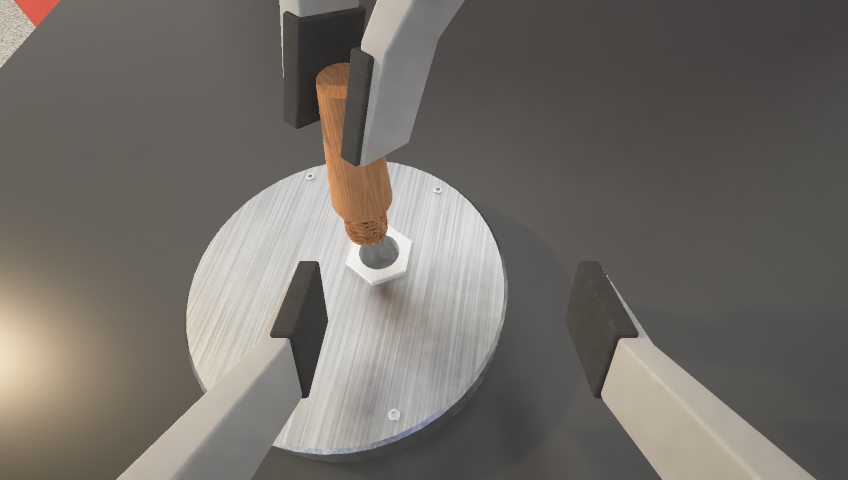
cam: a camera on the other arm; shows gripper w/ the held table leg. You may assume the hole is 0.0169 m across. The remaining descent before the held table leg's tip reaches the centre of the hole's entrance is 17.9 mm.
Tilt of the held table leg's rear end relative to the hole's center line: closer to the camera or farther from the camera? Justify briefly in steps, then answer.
Tip at (367, 229)
50 mm back along its center line: (351, 134)
If it were straight, that would be at (340, 131)
The difference has a component of 4.7 px closer to the camera
At about 2.46 px/mm, that's 4.7 / 2.46 = 1.9 mm
Its rear end leans asin(1.9 / 50) = 2° that way, so its tip points farther from the camera
=> Closer
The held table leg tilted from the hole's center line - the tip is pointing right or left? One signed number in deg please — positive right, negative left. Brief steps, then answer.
Tip at (367, 229)
50 mm back along its center line: (351, 134)
If it were straight, that would be at (340, 131)
The difference has a component of 10.6 px right
At about 3.54 px/mm, that's 10.6 / 3.54 = 3.0 mm
Its rear end leans asin(3.0 / 50) = 3° that way, so its tip points left
=> -3
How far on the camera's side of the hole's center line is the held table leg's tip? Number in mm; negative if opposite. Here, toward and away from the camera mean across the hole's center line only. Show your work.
Tip at (367, 229), hole at (379, 251)
Gap along the axis ≈ 17.9 mm
Pushed straight in, it lands at (373, 253)
Its miss has a component of 0.4 px closer to the camera
Scale that way ≈ 2.04 px/mm
Offset = 0.4 / 2.04 = 0.2 mm
=> 0.2
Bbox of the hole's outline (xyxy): [359, 234, 399, 269]
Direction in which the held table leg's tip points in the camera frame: [-0.02, 0.52, 0.85]
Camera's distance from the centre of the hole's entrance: 18.4 cm
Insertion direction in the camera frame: [0.05, 0.54, 0.84]
